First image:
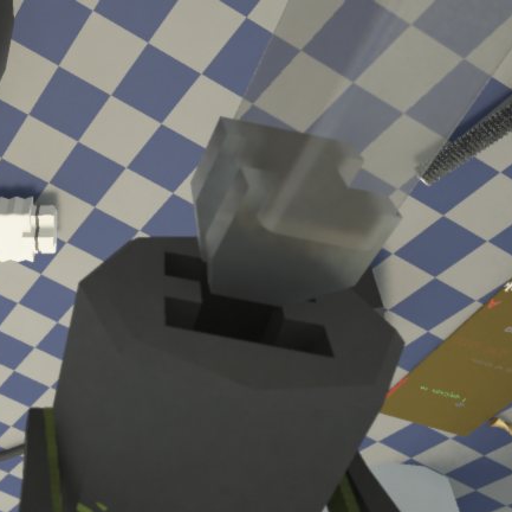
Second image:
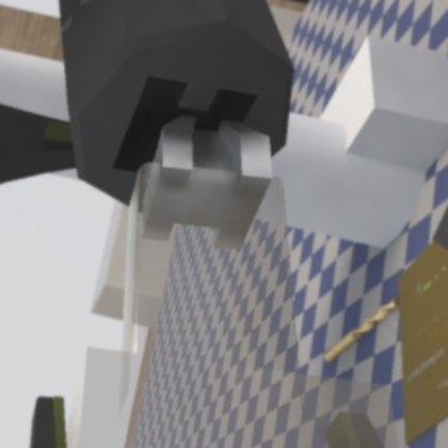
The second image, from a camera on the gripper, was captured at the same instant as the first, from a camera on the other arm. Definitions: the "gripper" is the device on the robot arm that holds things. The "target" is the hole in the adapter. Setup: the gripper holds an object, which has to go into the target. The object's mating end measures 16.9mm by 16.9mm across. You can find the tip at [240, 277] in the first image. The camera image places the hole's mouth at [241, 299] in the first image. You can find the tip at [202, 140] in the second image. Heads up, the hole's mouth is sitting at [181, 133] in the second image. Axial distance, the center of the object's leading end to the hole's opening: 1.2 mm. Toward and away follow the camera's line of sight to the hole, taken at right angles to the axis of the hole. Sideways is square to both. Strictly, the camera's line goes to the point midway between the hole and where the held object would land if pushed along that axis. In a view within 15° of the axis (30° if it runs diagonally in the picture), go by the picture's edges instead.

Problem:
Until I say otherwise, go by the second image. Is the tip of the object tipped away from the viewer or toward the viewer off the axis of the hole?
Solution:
toward

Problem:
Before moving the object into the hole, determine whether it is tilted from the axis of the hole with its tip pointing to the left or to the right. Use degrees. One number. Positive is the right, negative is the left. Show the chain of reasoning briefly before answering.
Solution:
Tip at [202, 140]
50 mm back along its center line: [205, 381]
If it were straight, that would be at [259, 364]
The difference has a component of 56.6 px to the left
At about 7.54 px/mm, that's 56.6 / 7.54 = 7.5 mm
Its rear end leans asin(7.5 / 50) = 9° that way, so its tip points to the right
So: +9

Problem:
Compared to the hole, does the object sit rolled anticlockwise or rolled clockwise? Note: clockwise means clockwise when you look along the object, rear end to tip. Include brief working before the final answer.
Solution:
Across its tip, its midline runs from [175, 137] to [229, 142]
Matched to the hole, that would run from [176, 133] to [227, 146]
So it's rolled about 9° anticlockwise
So: anticlockwise

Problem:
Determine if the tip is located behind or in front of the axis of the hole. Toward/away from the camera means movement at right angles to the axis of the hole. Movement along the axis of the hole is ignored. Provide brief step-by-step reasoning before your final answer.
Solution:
The second image: tip at [202, 140], hole at [181, 133]
The first image: tip at [240, 277], hole at [241, 299]
Let g be the gap along the axis, d the offset away from the second image's camera, and s the offset to the right in the second image
s ≈ 3.1 mm
In the second image it looks 2.1 mm out along the axis: 0.61 g + 0.79 d - 0.01 s = 2.1
In the first image it looks 2.7 mm out along the axis: 0.88 g + 0.35 d + 0.32 s = 2.7
Solving: g = 1.3 mm, d = 1.7 mm
So: behind

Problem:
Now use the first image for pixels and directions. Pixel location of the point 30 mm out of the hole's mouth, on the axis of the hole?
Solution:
[333, 53]

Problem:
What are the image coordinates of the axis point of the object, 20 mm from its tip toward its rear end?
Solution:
[319, 137]

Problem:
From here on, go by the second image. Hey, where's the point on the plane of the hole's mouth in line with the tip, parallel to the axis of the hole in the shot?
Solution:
[201, 135]

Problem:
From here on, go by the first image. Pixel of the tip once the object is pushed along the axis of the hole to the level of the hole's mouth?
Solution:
[237, 285]

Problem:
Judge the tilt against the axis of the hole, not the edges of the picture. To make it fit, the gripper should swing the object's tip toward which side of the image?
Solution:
Right

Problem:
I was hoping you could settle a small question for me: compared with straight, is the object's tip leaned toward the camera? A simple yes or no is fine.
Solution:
No
